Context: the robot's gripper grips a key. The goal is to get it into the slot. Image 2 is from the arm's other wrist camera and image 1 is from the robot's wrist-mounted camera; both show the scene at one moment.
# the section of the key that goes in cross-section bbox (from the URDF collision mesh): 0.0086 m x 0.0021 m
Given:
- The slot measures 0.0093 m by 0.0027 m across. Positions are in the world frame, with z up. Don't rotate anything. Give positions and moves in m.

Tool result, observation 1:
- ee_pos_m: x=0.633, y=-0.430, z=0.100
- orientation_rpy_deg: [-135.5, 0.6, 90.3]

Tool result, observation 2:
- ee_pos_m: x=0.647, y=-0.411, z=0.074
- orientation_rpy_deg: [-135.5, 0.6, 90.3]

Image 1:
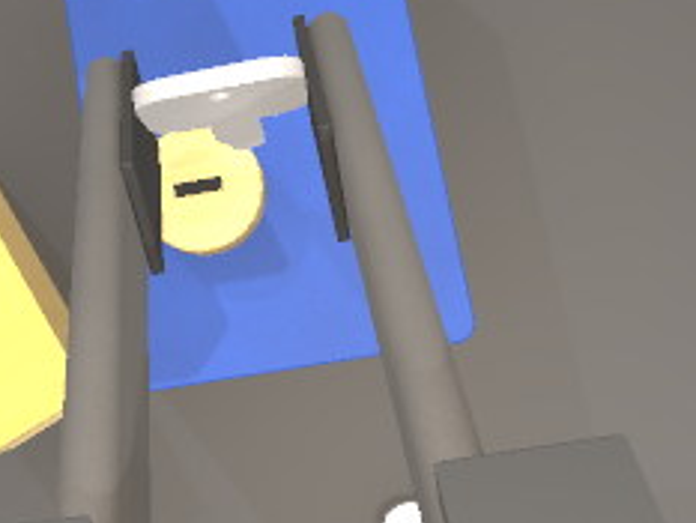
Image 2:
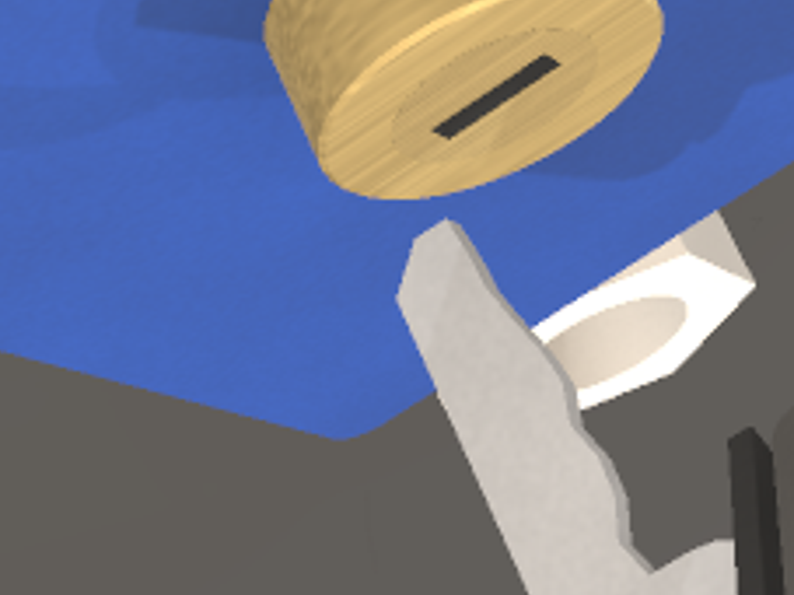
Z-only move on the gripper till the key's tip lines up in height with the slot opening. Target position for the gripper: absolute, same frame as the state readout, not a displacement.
x=0.647, y=-0.411, z=0.071

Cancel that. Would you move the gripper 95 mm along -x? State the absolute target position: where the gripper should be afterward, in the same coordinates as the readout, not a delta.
x=0.552, y=-0.411, z=0.074

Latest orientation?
[-135.5, 0.6, 90.3]
